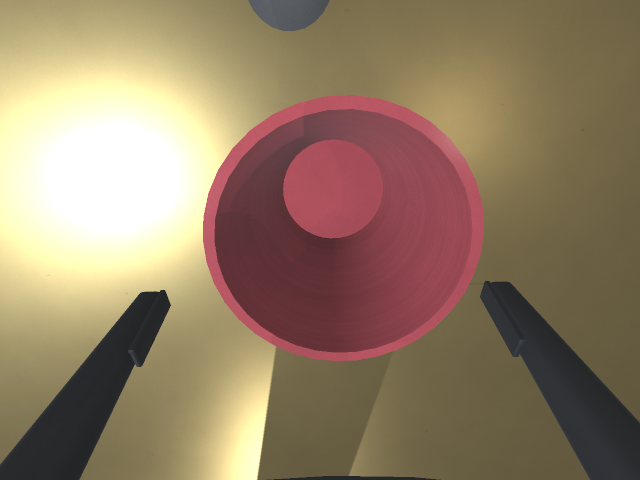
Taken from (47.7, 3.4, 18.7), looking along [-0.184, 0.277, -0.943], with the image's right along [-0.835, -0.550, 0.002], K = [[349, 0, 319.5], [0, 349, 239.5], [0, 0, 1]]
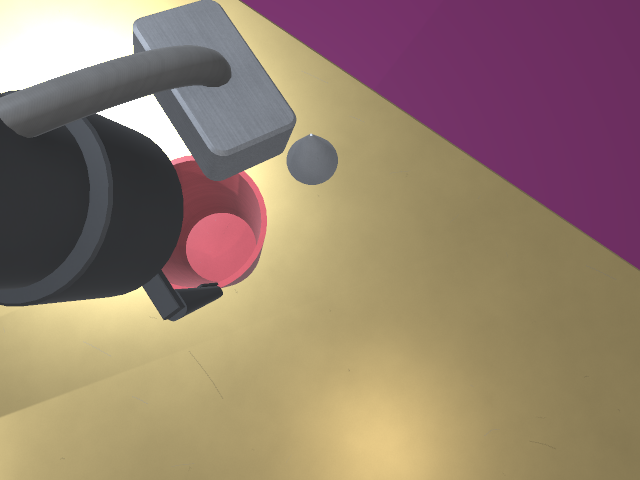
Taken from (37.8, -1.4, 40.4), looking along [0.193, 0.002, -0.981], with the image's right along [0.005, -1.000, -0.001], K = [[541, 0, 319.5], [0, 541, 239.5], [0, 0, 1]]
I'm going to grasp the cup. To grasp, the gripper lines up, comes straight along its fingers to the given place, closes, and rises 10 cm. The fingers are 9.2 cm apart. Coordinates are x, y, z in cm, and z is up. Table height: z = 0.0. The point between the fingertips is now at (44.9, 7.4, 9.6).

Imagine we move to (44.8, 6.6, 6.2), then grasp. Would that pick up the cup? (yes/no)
yes
